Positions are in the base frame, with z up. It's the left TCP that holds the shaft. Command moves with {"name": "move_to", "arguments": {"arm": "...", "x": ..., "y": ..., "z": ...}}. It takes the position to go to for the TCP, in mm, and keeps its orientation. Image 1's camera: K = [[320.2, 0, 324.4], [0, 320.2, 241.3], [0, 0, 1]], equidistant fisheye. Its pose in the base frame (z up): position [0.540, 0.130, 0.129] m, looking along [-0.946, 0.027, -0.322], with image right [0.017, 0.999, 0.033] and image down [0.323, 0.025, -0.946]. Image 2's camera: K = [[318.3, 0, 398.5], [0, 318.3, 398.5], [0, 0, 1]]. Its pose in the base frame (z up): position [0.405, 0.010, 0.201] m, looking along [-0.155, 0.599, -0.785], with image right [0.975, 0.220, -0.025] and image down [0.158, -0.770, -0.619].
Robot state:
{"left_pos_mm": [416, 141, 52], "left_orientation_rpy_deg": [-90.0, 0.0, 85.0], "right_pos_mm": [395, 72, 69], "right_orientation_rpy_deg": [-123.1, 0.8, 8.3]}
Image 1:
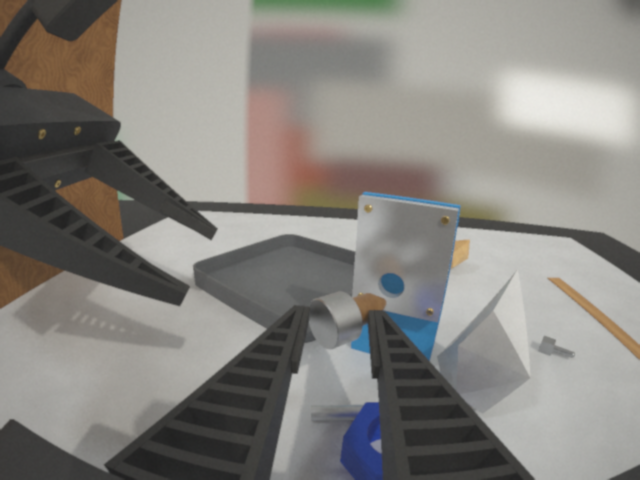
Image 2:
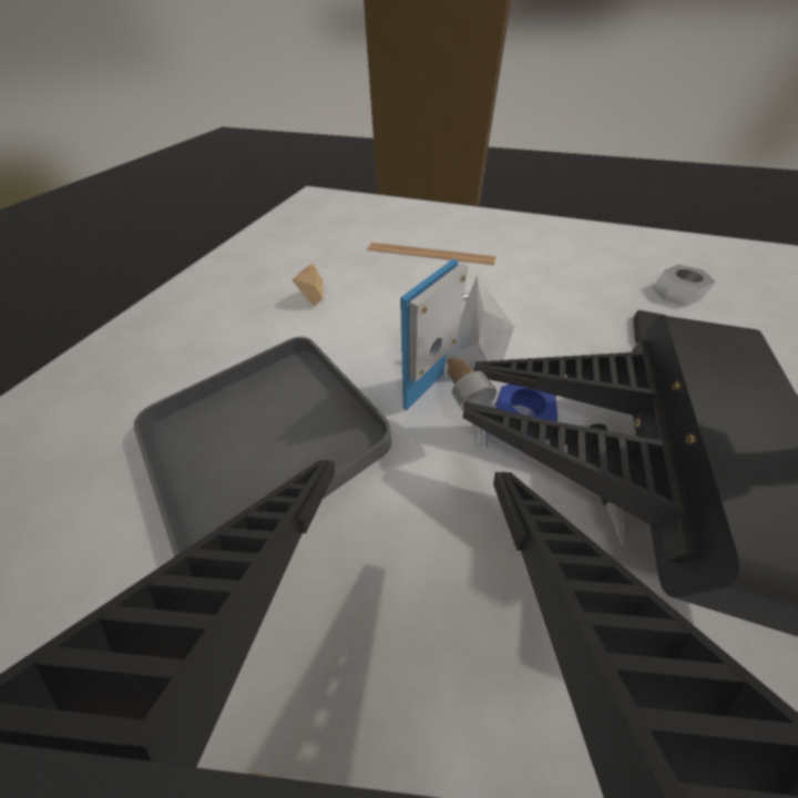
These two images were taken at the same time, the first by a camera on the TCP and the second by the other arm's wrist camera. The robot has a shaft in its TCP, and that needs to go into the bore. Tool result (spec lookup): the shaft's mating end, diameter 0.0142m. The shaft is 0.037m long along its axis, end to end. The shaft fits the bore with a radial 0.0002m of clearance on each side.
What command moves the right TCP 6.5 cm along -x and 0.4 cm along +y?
{"name": "move_to", "arguments": {"arm": "right", "x": 330, "y": 76, "z": 69}}
